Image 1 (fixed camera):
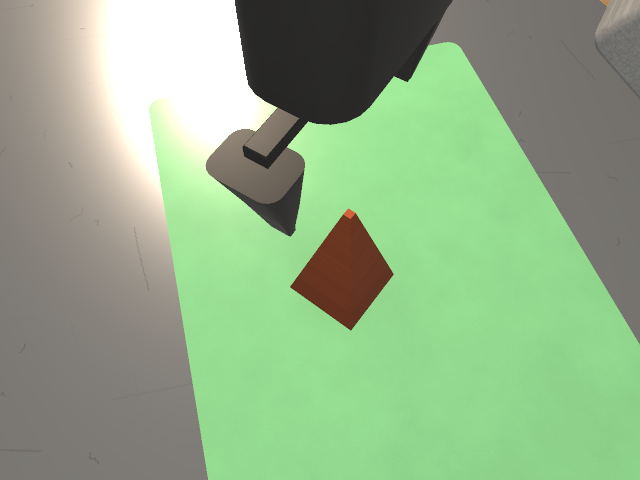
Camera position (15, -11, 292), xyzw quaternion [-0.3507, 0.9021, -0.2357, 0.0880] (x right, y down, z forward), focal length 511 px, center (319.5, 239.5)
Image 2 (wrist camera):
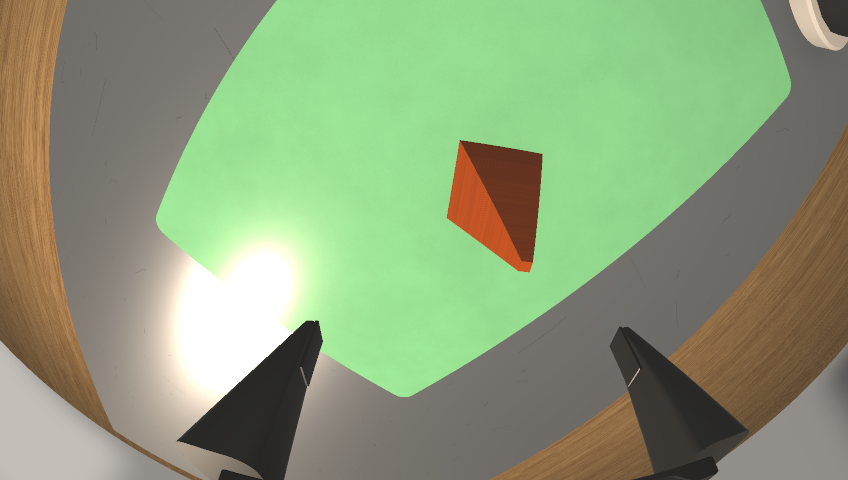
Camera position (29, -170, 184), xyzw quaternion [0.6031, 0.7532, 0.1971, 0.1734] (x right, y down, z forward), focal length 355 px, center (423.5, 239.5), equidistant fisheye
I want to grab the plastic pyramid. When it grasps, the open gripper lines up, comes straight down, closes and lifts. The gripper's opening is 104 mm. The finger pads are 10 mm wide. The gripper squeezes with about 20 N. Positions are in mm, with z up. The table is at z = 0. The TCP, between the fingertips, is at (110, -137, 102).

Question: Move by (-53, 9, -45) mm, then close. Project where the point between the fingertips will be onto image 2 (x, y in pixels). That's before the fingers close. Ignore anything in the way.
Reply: (527, 152)

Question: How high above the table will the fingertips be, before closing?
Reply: 57 mm

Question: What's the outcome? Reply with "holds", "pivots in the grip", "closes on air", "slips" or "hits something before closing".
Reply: closes on air

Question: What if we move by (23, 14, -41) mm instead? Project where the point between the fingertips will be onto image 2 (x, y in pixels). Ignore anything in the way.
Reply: (480, 312)

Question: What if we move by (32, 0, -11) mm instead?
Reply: (449, 371)

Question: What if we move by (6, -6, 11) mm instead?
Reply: (455, 374)

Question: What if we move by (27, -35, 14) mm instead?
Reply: (357, 402)

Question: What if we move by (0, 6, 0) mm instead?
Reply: (493, 341)

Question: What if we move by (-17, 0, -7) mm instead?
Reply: (489, 286)
